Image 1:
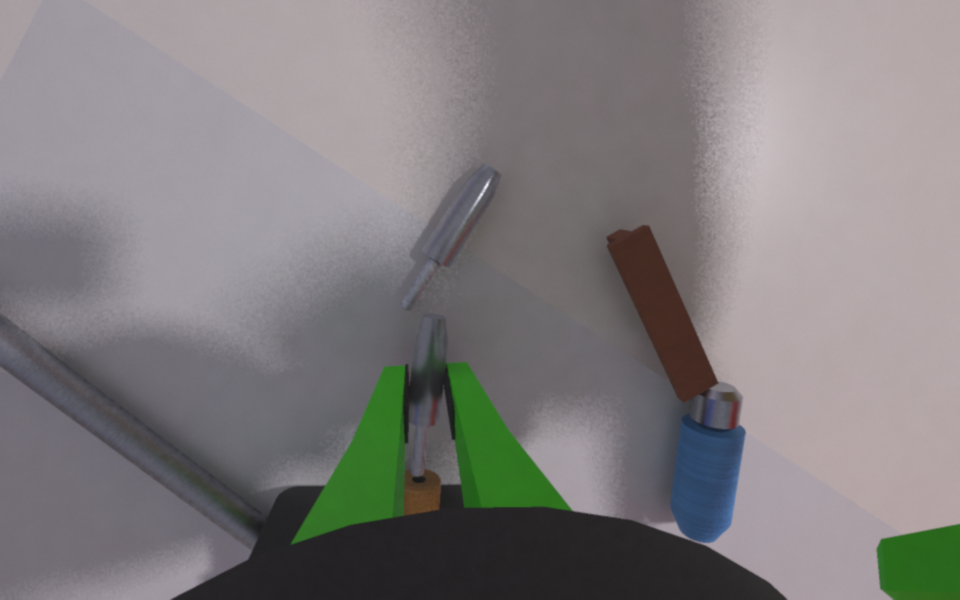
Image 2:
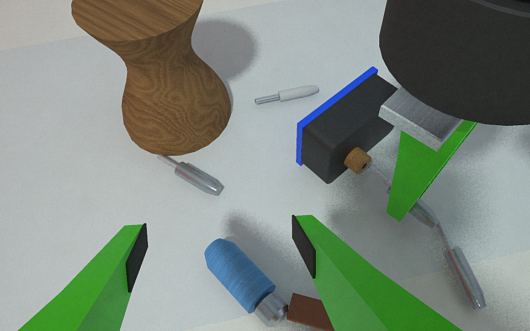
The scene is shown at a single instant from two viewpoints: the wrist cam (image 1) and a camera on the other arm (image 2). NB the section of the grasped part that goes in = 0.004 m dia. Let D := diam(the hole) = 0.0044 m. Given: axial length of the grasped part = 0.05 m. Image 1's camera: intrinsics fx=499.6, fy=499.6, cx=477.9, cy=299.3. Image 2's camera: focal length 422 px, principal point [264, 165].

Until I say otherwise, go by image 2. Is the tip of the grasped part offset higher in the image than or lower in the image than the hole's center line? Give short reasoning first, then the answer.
Tip at [369, 166], hole at [364, 166]
Gap along the axis ≈ 3.2 mm
Pushed straight in, it lands at [365, 163]
Its miss has a component of 3.2 px toward the top of the picture
Scale that way ≈ 1.67 px/mm
Offset = 3.2 / 1.67 = 1.9 mm
So: higher

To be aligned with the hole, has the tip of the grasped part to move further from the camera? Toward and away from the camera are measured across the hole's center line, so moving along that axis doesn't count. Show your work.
Image 2: tip at [369, 166], hole at [364, 166]
Image 1: tip at [416, 474], hole at [419, 479]
Let g be the gap along the axis, d the offset away from image 2's camera, and s the offset downward in image 2
s ≈ -1.9 mm
In image 2 it looks 2.6 mm out along the axis: 0.96 g + 0.27 d = 2.6
In image 1 it looks -0.7 mm across the axis (right is positive): -0.54 d + 0.84 s = -0.7
Solving: g = 3.2 mm, d = -1.7 mm
So: yes

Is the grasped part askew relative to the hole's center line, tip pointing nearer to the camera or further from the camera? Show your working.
If it were straight, the grasped part would be seen about 75° from end-on
It's seen about 74° from end-on
Its rear end leans 75 - 74 = 1° nearer to the camera, so its tip points further from the camera
So: further

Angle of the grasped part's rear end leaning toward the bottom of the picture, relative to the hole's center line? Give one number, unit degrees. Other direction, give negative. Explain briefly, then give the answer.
Tip at [369, 166]
30 mm back along its center line: [408, 200]
If it were straight, that would be at [410, 198]
The difference has a component of 2.7 px toward the bottom of the picture
At about 1.77 px/mm, that's 2.7 / 1.77 = 1.5 mm
Its rear end leans asin(1.5 / 30) = 3° that way, so its tip points toward the top of the picture
So: 3
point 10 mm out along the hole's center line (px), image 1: [420, 449]
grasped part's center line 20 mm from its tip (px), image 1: [423, 413]
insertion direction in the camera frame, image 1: [-0.07, 0.98, 0.19]
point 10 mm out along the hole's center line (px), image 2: [377, 176]
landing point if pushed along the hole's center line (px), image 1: [416, 483]

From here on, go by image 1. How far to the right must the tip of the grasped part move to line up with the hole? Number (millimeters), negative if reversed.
0.7
